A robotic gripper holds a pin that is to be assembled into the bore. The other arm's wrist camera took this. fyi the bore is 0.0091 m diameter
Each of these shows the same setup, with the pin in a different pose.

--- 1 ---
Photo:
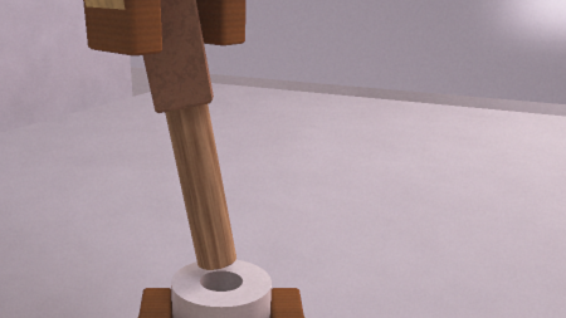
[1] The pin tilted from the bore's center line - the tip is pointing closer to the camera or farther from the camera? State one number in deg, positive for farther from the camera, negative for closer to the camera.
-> -7
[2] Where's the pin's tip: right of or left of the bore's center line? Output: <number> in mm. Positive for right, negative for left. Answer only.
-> -0.8
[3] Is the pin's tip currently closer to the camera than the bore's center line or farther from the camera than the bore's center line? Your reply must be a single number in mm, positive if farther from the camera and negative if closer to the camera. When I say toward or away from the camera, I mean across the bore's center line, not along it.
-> +2.9
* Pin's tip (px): (217, 263)
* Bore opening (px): (221, 280)
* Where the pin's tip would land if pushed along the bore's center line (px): (217, 274)

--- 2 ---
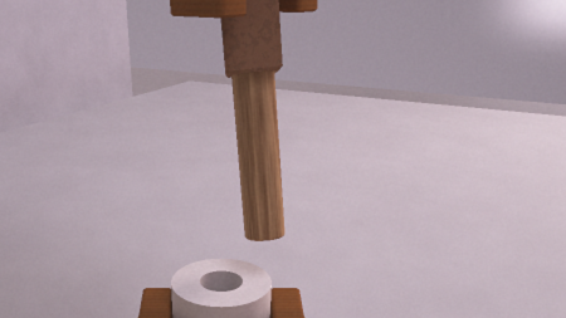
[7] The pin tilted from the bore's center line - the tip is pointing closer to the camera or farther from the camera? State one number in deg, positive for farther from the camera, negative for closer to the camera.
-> -13
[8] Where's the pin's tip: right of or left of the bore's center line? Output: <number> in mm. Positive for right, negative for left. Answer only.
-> +8.9
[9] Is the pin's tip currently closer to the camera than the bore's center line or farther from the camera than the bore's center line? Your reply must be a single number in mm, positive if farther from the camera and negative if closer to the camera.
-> +4.6
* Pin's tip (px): (265, 237)
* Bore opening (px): (221, 280)
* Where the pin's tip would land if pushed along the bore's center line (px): (263, 271)

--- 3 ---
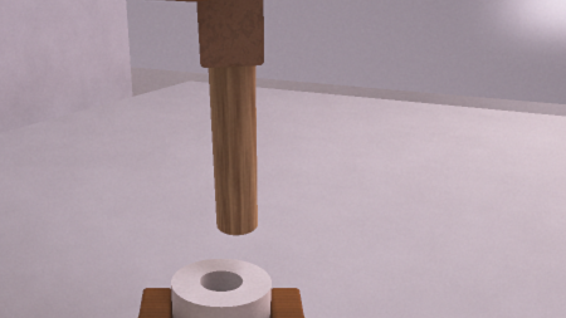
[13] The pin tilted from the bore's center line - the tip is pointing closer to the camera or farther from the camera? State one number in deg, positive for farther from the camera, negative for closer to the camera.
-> +3
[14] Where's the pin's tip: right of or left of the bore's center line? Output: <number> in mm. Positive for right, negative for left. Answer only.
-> +3.2
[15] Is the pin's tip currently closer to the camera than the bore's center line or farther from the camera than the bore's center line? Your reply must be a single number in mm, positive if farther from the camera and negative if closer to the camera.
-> +3.2
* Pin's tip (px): (237, 227)
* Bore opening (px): (221, 280)
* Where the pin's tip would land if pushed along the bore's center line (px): (236, 273)

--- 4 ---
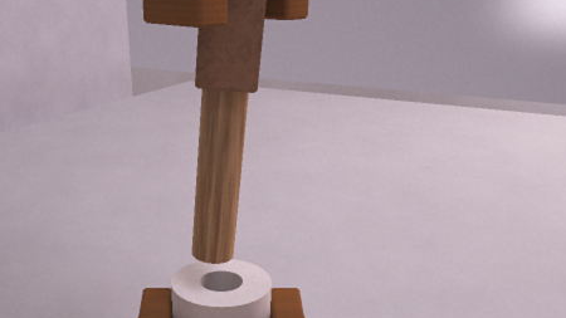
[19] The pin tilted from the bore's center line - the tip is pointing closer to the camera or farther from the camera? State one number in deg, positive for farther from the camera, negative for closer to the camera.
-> -4
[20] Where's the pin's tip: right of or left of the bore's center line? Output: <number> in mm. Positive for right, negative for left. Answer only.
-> -1.8
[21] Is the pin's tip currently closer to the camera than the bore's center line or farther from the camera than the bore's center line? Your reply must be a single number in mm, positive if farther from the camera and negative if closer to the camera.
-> -1.7
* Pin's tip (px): (212, 256)
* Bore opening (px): (221, 280)
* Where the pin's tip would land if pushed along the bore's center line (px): (212, 284)

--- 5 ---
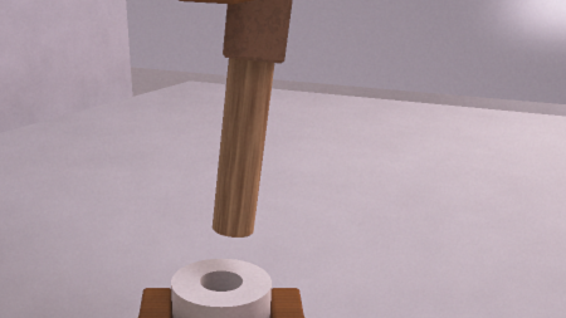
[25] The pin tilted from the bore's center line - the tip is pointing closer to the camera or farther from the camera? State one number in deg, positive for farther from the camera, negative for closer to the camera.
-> -6
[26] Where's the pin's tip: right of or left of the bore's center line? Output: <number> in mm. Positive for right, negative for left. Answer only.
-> +2.3
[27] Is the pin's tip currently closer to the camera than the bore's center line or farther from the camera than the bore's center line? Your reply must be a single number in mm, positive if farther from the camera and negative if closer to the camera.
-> +0.7
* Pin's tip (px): (232, 231)
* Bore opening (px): (221, 280)
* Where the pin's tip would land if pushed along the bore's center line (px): (232, 279)

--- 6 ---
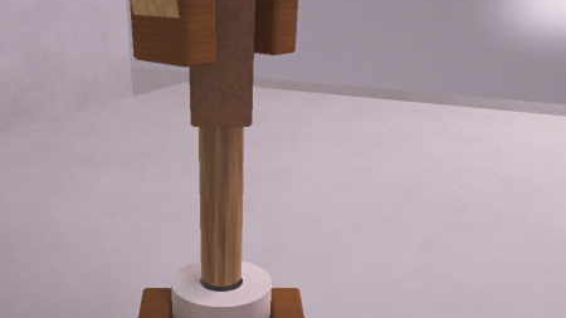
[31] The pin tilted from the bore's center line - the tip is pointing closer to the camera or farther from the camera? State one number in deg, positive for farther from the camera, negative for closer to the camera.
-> 0
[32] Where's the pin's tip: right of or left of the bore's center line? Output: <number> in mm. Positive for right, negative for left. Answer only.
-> 0.0
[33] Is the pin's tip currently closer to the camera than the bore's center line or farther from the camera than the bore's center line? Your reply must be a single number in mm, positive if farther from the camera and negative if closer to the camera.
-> 0.0
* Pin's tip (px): (221, 277)
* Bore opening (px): (221, 280)
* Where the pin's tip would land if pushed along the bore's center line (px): (221, 280)

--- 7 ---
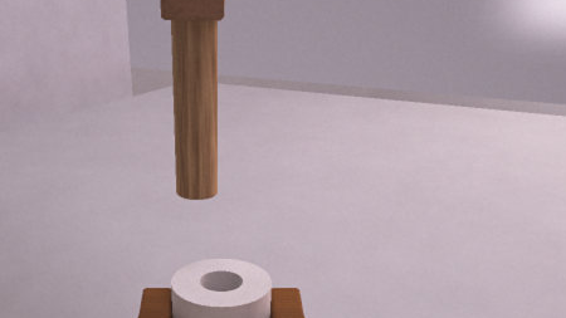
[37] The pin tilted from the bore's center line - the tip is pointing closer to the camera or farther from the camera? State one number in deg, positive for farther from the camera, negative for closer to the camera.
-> -2
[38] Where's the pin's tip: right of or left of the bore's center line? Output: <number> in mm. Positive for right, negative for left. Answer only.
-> -4.8
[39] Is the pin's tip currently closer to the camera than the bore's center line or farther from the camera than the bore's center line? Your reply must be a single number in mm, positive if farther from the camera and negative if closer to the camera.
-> +5.4
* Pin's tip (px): (197, 194)
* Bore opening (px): (221, 280)
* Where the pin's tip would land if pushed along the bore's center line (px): (198, 269)

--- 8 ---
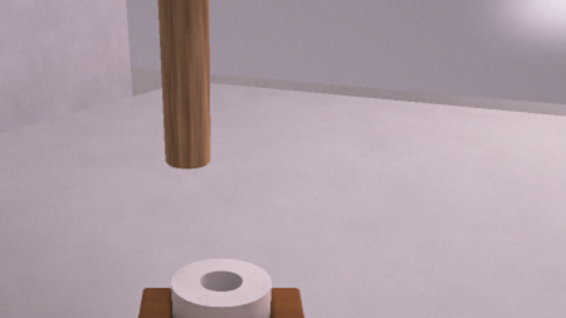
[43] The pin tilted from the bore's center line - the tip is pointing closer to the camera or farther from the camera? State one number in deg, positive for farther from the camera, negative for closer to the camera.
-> 0
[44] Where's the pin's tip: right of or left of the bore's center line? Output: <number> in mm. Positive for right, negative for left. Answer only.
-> -6.2
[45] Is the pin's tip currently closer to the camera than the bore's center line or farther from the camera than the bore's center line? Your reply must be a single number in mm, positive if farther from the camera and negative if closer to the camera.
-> -1.4
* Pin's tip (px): (188, 162)
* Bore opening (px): (221, 280)
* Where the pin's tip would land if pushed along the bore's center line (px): (191, 284)
